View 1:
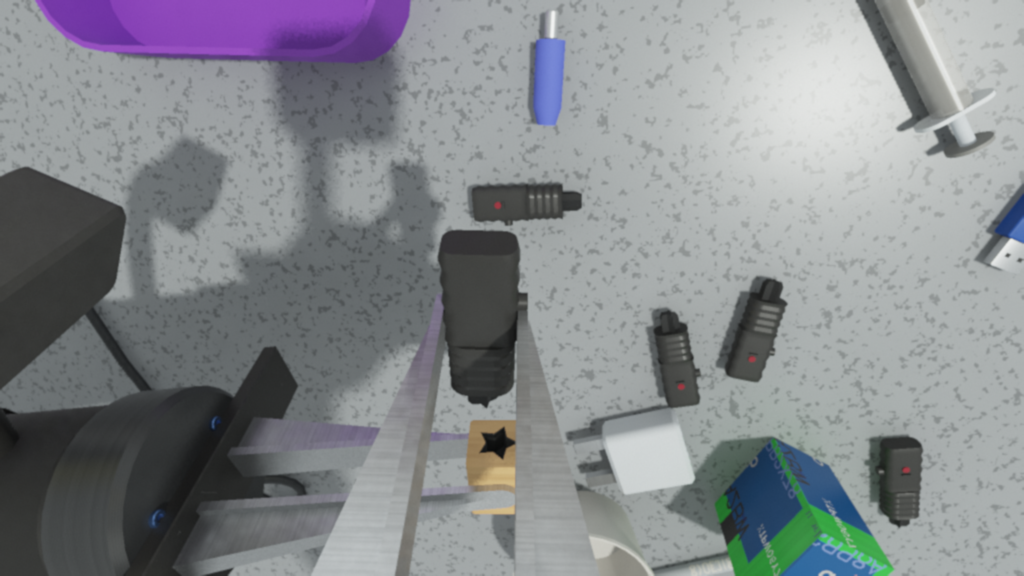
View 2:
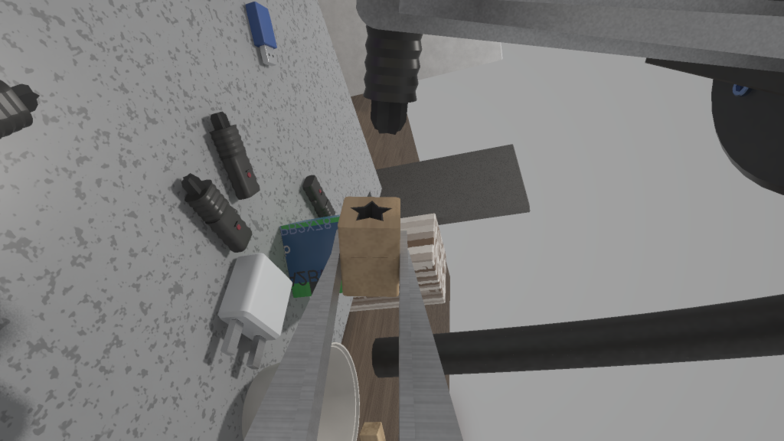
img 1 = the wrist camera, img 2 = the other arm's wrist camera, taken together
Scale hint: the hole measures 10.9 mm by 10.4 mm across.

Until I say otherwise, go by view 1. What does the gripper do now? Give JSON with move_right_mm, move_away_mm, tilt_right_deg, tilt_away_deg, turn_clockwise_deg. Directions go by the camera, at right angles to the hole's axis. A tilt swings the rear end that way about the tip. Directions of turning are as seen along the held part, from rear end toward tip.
{"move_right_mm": 3.0, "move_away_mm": 4.3, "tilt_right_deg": -2, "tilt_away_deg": 4, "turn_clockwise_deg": 0}
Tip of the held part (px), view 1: [483, 398]
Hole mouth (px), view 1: [497, 442]
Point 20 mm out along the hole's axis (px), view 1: [494, 396]
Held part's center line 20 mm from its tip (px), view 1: [481, 344]
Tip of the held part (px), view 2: [387, 131]
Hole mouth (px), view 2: [370, 211]
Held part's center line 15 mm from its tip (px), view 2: [392, 65]
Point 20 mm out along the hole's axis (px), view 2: [369, 143]
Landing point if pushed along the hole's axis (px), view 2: [387, 216]
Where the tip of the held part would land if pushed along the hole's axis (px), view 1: [487, 456]
